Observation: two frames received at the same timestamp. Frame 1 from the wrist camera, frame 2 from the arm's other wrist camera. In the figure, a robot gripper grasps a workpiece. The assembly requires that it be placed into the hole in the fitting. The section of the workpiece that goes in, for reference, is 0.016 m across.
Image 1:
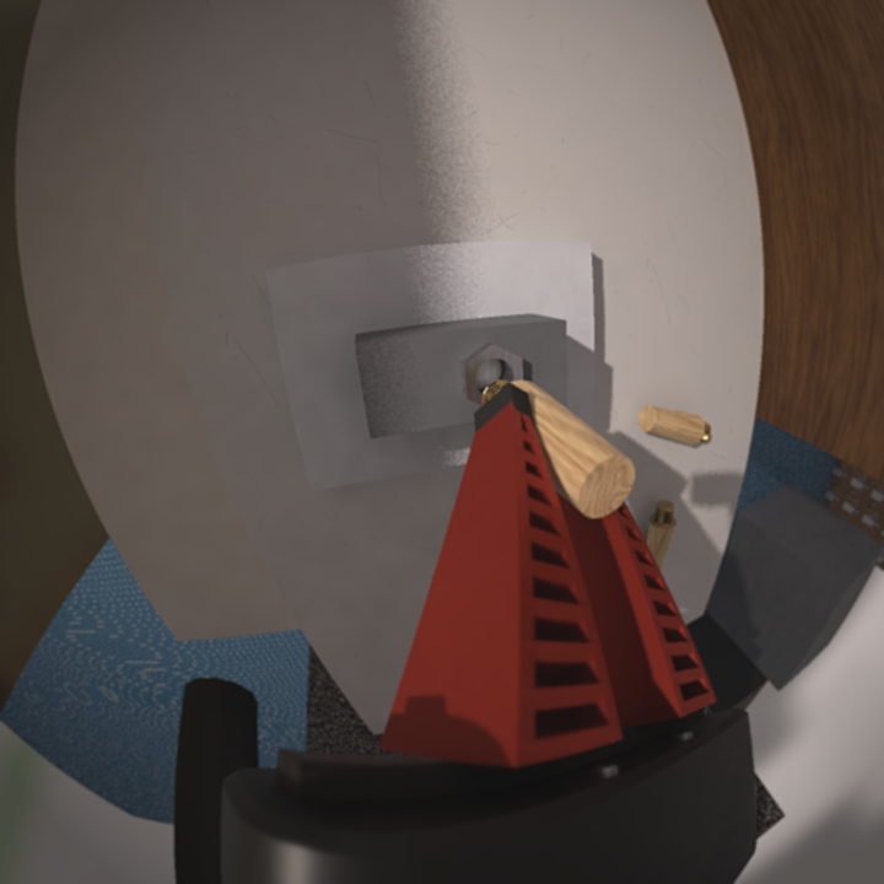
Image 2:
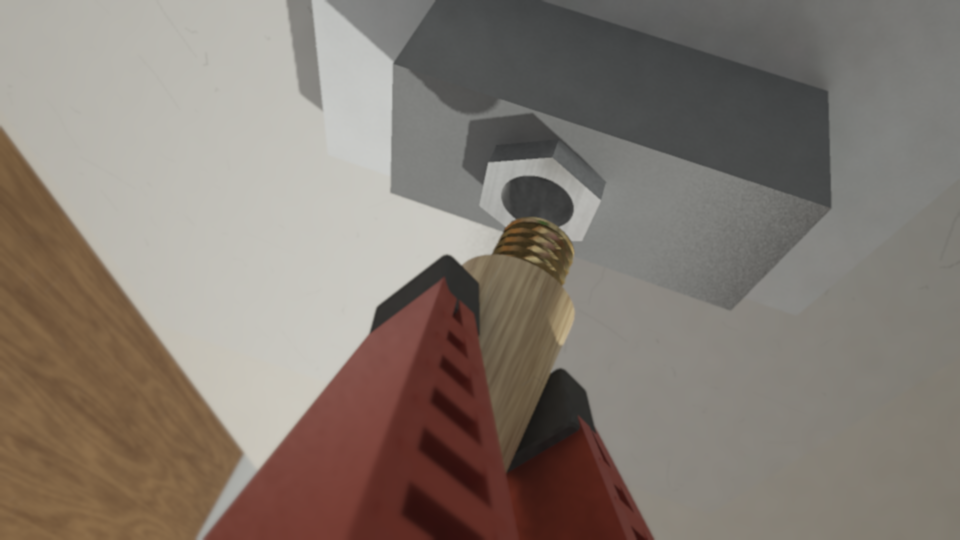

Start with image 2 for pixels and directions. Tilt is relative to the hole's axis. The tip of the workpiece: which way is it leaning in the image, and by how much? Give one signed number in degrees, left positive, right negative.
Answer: -4°

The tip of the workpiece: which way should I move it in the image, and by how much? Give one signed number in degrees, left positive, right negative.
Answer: 4°

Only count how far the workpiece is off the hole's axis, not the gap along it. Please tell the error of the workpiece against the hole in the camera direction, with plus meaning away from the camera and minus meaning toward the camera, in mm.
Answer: -4.3 mm

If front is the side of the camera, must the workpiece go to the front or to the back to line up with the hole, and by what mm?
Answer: To the back, 4.3 mm.

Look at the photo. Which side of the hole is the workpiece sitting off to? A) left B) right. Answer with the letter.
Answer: B

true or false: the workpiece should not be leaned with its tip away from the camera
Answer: true

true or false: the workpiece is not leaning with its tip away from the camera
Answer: false
